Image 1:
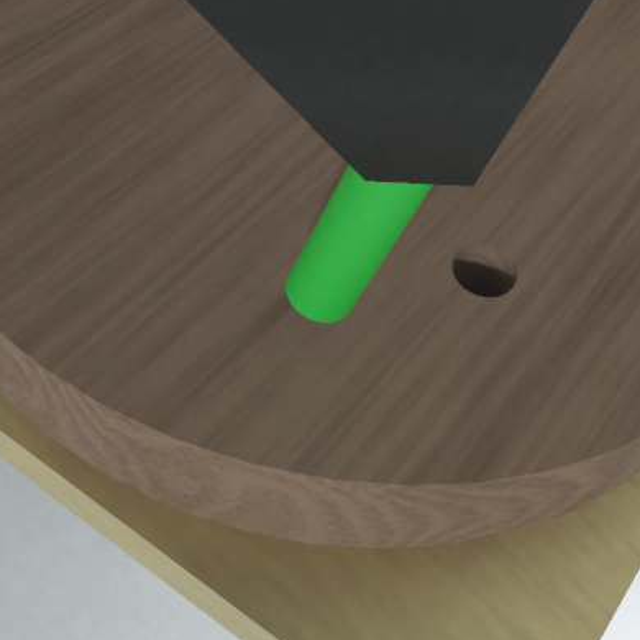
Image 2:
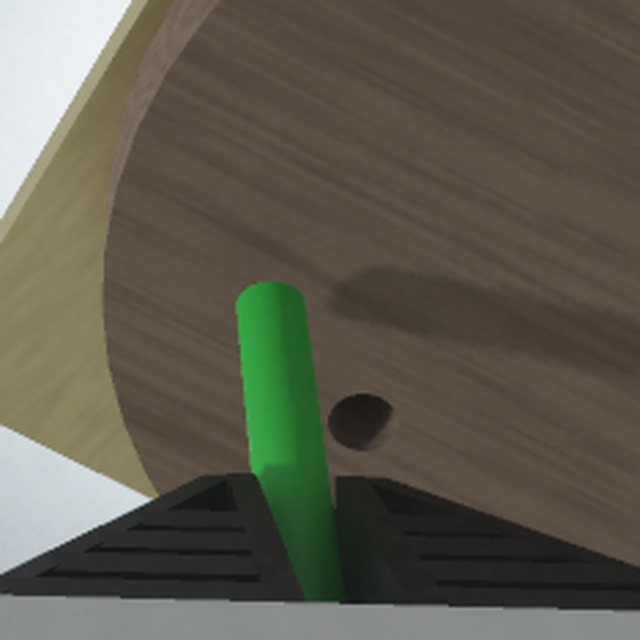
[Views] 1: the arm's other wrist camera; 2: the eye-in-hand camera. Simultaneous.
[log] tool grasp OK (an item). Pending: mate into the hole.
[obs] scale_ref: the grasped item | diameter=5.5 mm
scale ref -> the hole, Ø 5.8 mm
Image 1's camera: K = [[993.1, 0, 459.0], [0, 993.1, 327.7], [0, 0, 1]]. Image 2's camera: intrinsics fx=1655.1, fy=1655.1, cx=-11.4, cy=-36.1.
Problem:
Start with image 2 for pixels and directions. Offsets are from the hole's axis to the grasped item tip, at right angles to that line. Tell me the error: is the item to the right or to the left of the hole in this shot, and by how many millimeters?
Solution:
To the left, 6.2 millimeters

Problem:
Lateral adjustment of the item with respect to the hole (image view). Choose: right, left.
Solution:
Right

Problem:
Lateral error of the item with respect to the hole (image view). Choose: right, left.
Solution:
Left

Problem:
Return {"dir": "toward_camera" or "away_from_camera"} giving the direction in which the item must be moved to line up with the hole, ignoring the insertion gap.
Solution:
{"dir": "away_from_camera"}

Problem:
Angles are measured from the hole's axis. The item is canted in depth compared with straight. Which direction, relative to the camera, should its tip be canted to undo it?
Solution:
Away from the camera

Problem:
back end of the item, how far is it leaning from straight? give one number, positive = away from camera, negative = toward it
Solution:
+14°

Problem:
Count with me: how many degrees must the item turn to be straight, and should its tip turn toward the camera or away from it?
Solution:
14 degrees, away from the camera.
